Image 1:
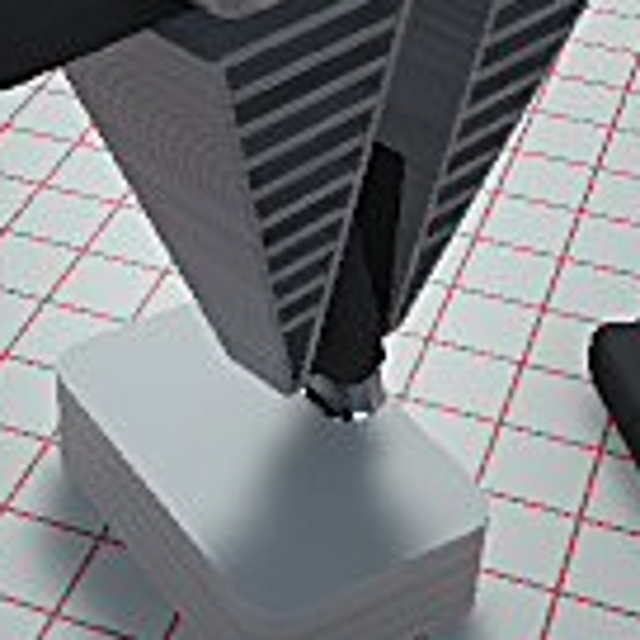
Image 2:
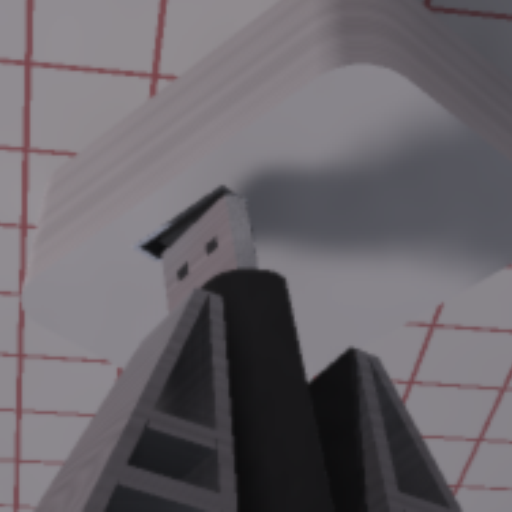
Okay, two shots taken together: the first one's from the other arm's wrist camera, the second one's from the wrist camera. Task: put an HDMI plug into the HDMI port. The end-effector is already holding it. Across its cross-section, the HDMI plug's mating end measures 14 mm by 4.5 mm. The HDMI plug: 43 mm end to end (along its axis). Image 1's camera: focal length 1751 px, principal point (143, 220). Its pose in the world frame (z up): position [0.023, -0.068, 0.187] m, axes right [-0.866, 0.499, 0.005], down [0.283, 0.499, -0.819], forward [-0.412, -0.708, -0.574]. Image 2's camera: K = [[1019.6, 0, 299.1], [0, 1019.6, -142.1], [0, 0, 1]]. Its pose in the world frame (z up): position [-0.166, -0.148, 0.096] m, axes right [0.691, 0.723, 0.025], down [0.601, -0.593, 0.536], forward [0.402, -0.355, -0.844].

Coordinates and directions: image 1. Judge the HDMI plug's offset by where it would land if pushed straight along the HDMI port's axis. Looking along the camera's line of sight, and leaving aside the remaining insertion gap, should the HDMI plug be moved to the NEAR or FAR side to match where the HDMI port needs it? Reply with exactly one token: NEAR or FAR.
FAR
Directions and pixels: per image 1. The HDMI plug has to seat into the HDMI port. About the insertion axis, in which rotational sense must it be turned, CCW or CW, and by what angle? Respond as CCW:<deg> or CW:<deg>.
CW:12
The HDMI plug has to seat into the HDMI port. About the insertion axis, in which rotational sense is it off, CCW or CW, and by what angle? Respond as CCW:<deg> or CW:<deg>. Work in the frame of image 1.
CCW:12
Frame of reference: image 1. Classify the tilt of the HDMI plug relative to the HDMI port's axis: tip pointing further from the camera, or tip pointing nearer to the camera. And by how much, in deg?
further, 10 degrees
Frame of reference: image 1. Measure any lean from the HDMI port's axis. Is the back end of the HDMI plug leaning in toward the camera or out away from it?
toward
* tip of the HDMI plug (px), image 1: (341, 391)
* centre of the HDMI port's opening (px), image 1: (322, 390)
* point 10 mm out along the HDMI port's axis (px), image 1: (326, 337)
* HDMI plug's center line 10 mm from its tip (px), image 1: (329, 345)
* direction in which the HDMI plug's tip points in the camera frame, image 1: [0.24, 0.71, 0.66]
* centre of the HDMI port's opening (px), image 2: (194, 228)
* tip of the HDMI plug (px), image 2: (208, 225)
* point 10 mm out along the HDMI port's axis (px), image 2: (189, 304)
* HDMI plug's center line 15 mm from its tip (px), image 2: (229, 358)
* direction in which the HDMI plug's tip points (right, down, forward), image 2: [-0.21, -0.69, 0.70]
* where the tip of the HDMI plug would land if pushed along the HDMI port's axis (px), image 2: (209, 211)
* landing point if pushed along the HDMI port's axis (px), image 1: (340, 401)
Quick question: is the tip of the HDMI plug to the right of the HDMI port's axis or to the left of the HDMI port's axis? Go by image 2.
right
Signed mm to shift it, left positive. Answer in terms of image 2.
1.5 mm
